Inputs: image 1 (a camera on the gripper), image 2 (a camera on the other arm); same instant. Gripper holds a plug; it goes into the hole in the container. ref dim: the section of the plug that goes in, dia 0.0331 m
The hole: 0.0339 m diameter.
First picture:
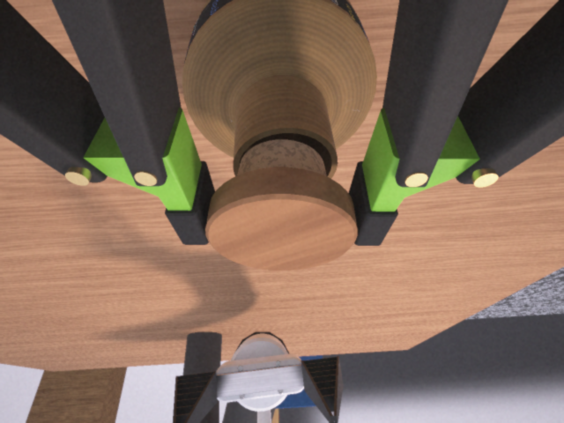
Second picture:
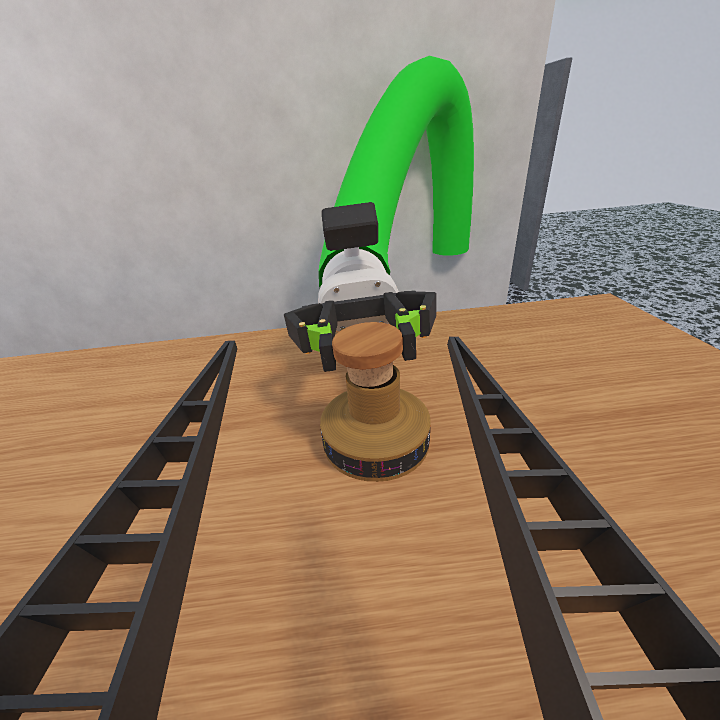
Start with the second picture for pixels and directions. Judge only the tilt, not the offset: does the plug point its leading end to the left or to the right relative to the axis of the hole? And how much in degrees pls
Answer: 3° right
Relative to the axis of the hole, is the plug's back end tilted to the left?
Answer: Yes
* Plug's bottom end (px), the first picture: (282, 171)
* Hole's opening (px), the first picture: (285, 169)
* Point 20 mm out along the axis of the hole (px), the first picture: (288, 214)
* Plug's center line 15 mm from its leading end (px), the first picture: (281, 205)
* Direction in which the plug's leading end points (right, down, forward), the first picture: [0.01, -0.83, 0.56]
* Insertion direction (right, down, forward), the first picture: [-0.05, -0.83, 0.56]
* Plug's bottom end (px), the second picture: (370, 373)
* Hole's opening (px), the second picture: (372, 374)
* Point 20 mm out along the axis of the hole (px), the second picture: (371, 349)
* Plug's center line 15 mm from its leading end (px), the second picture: (368, 355)
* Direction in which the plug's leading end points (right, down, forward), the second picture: [0.12, 0.84, 0.52]
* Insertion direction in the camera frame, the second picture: [0.07, 0.85, 0.53]
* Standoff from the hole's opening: 1 mm
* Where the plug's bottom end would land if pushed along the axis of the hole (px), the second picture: (370, 375)
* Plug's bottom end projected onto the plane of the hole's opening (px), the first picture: (281, 169)
